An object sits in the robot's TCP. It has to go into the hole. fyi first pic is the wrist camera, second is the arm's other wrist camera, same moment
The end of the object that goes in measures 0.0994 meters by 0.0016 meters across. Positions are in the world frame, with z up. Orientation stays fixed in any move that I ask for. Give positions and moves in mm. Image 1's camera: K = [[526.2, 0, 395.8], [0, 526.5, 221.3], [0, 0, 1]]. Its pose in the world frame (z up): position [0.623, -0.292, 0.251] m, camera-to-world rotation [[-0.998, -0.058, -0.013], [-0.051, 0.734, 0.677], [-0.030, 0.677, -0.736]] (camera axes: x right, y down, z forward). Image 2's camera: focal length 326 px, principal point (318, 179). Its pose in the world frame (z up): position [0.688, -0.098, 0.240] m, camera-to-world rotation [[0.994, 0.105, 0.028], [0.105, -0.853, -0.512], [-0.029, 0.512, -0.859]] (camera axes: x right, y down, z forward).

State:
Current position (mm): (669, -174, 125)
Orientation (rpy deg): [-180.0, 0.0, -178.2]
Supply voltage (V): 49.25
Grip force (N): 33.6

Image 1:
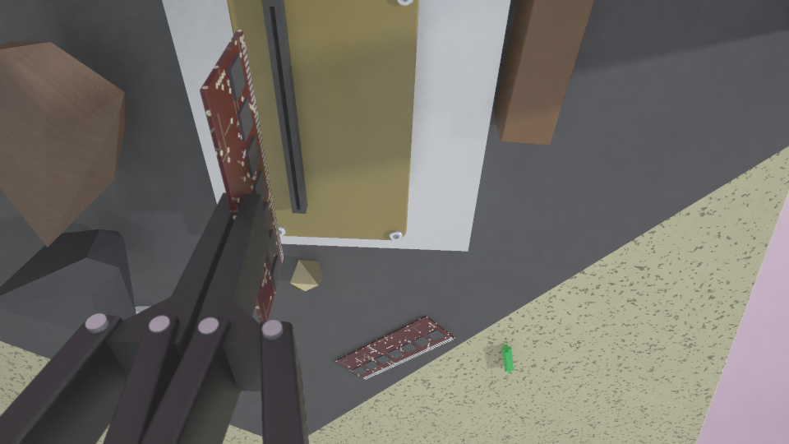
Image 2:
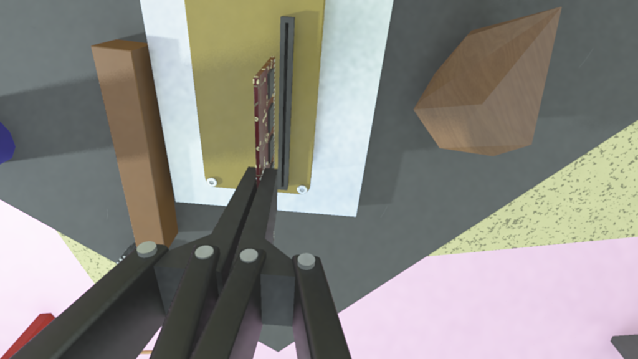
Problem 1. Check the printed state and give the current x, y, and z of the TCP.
(669, -174, 125)
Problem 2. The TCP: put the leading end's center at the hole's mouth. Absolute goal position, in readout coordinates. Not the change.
(669, -165, 84)
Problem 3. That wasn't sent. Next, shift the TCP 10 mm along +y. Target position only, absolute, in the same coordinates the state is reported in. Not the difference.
(669, -164, 125)
